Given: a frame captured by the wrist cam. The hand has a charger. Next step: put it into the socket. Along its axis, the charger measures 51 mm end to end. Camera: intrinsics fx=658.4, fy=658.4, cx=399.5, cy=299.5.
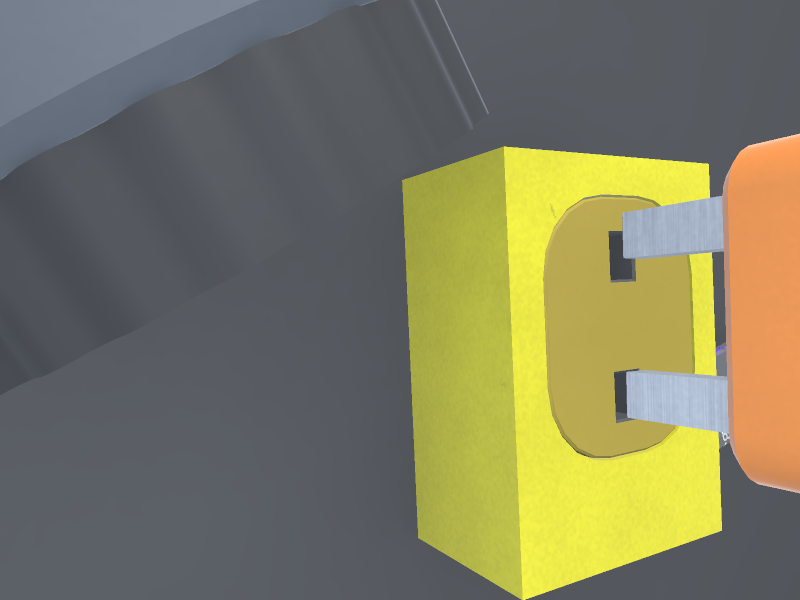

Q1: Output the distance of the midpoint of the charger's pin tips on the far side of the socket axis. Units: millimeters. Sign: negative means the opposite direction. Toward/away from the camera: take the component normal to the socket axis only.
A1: -8.4

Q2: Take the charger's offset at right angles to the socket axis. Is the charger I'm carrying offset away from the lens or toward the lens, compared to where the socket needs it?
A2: It's offset toward the lens.

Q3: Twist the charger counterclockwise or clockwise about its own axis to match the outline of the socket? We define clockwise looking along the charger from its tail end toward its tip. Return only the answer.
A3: Counterclockwise

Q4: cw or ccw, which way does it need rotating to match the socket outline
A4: ccw

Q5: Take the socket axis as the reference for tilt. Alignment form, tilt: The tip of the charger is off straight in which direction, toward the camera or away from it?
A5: The tip is off straight by 2° toward the camera.

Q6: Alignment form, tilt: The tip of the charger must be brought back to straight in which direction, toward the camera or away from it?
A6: The tip must be brought back 2° away from the camera.

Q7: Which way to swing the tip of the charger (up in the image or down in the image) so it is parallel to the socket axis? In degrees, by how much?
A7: Up, 1°

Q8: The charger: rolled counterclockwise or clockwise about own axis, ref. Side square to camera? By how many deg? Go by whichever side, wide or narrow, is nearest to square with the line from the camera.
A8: Counterclockwise, 1°
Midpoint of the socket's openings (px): (625, 326)
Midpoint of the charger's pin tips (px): (631, 314)
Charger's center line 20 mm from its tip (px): (774, 313)
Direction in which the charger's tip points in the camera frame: [-0.52, 0.02, 0.86]
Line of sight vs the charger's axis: 50°
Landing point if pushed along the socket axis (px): (586, 313)
